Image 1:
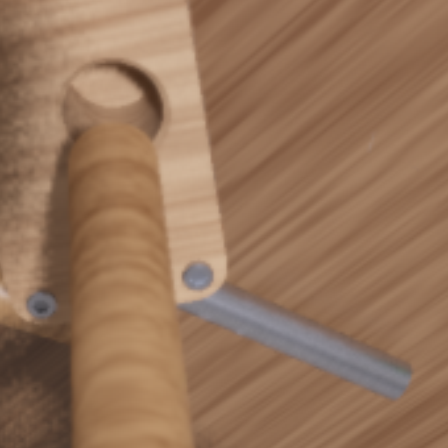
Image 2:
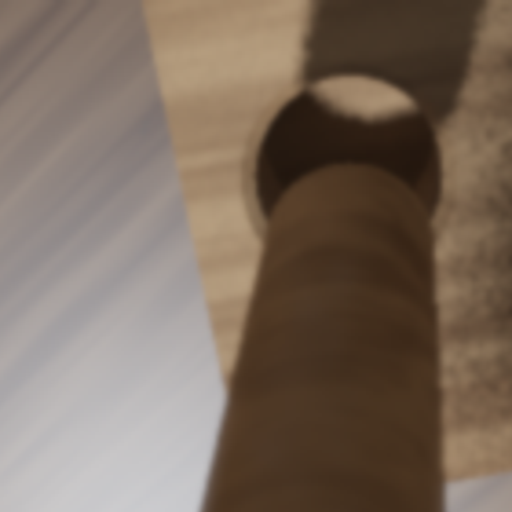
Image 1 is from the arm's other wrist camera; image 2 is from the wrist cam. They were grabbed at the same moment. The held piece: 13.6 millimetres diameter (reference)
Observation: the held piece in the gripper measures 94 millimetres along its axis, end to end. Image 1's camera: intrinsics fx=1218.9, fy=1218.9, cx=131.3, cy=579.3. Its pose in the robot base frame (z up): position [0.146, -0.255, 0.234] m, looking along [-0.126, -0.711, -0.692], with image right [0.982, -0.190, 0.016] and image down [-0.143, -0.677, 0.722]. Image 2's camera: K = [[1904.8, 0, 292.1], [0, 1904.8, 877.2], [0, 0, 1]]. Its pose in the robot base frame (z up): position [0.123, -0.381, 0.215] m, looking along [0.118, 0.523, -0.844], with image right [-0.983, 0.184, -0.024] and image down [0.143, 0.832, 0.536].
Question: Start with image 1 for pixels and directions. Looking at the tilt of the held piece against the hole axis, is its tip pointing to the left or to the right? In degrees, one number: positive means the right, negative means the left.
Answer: -2

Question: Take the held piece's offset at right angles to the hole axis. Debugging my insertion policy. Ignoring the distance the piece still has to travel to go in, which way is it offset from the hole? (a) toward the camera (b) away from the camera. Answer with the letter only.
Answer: a

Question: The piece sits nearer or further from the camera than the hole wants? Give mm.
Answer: Nearer, 1 mm.

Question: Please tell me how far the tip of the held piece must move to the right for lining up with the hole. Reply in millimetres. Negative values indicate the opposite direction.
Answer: 0

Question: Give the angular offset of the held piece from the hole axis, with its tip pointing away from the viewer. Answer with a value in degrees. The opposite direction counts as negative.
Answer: 1

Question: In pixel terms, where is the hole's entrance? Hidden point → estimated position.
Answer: (113, 115)

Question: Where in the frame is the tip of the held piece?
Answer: (113, 165)

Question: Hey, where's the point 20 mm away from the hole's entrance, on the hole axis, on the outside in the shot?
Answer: (113, 176)

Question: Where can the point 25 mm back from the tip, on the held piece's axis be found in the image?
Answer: (119, 252)

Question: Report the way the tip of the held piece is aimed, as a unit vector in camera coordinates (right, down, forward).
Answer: [-0.04, -0.71, 0.70]

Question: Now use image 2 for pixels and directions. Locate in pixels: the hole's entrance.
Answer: (349, 180)

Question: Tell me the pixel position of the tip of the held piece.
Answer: (349, 253)

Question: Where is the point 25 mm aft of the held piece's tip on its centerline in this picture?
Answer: (339, 352)

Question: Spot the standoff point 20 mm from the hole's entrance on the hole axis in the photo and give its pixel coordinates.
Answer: (349, 238)

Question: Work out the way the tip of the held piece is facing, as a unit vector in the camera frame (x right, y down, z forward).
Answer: [0.05, -0.55, 0.84]

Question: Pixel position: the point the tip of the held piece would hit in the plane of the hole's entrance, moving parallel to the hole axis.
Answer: (349, 196)

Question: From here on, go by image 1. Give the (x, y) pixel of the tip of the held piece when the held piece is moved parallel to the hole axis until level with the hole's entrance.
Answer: (112, 107)
